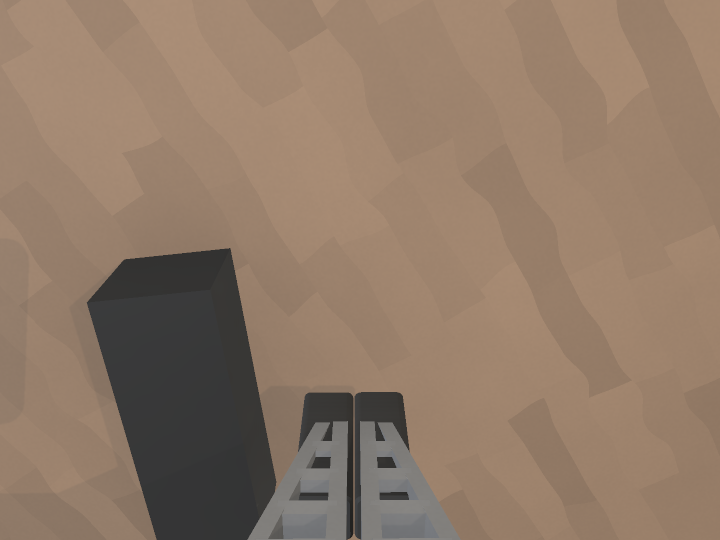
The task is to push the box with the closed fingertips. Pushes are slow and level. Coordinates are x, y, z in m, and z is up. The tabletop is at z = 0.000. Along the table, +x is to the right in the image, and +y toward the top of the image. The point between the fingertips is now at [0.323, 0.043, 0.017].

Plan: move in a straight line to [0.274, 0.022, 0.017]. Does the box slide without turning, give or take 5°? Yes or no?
No

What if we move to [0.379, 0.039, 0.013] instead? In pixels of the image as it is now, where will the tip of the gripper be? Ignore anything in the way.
[619, 412]

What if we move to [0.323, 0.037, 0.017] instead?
[353, 431]

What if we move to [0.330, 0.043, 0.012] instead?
[386, 397]
